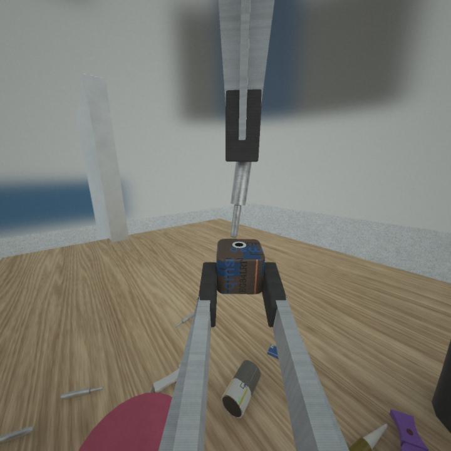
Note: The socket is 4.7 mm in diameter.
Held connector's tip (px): (233, 236)
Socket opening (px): (239, 244)
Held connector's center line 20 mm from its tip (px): (238, 200)
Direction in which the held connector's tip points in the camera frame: [-0.12, 0.97, 0.21]
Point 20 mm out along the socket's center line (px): (240, 209)
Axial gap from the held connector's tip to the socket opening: 4.2 mm
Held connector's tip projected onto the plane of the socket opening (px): (233, 243)
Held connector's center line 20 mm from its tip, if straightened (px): (234, 201)
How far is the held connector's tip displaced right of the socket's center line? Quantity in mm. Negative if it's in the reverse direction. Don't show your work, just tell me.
-3.1
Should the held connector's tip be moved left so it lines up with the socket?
No
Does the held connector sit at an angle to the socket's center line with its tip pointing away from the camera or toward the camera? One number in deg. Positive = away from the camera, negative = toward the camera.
-9.8
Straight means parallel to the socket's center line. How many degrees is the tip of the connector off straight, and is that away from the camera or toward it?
9.8°, toward the camera
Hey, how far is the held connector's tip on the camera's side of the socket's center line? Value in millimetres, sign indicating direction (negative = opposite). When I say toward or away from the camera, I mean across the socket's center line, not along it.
-1.0
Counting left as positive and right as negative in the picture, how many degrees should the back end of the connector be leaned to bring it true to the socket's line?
6.4°
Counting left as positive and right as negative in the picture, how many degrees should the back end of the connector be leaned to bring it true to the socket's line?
6.4°
